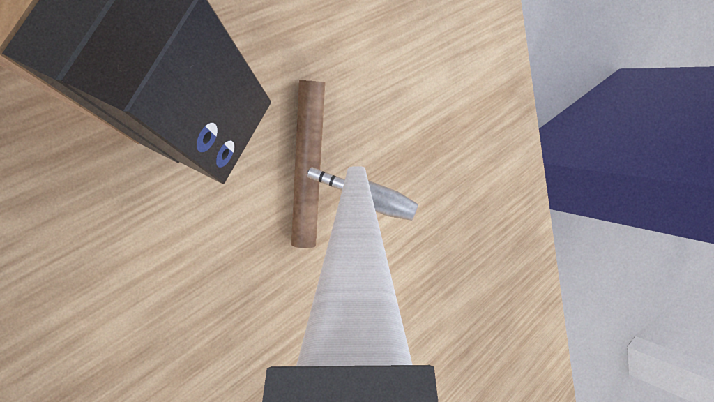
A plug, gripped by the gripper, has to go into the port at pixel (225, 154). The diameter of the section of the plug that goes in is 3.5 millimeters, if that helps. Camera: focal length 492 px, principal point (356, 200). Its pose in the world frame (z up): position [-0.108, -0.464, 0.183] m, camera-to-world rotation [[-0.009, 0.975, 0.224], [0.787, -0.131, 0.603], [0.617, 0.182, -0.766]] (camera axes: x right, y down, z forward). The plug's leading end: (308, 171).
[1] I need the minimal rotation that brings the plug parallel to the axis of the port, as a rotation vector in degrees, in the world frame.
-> [2, 3, -3]
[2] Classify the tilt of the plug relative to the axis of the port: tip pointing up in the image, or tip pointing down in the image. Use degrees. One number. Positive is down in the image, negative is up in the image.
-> 5
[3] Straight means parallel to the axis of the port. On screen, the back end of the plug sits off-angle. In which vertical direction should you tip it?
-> Down
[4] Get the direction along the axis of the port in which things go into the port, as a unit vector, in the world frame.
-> [-0.37, -0.52, -0.77]
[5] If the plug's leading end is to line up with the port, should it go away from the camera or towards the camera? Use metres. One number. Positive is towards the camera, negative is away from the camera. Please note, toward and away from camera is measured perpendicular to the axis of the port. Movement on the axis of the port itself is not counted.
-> 0.0002
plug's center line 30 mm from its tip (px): (399, 206)
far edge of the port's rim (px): (227, 155)
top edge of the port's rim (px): (227, 148)
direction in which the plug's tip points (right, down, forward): [-0.92, -0.35, 0.18]
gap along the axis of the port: 0.0273 m
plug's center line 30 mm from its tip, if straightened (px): (396, 214)
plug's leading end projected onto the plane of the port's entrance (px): (234, 136)
